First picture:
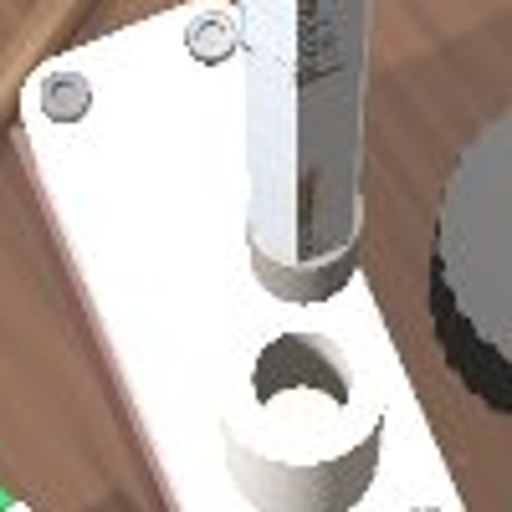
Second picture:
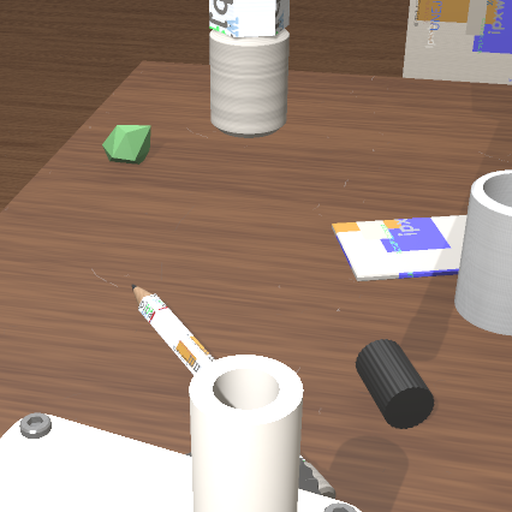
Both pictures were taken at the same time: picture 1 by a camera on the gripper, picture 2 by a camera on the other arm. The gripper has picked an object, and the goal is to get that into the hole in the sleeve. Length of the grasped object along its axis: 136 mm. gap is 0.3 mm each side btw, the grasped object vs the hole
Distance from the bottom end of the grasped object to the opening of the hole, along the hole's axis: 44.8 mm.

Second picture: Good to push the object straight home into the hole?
Yes. It's lined up and straight, so push it straight in.
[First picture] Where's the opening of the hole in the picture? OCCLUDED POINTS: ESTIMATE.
[302, 379]
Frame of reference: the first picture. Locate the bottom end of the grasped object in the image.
[303, 254]
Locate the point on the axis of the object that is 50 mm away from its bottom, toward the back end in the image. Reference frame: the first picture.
[305, 56]
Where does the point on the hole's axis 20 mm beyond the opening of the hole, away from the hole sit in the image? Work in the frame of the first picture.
[302, 328]
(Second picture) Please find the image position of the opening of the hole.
[246, 388]
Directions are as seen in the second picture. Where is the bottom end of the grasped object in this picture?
[248, 126]
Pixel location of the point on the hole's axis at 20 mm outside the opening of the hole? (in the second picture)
[247, 282]
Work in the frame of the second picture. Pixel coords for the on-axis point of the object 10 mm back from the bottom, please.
[249, 53]
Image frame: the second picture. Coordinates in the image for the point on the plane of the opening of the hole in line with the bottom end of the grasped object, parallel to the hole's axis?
[246, 388]
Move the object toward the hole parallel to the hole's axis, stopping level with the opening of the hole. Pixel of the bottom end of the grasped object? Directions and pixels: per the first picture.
[302, 379]
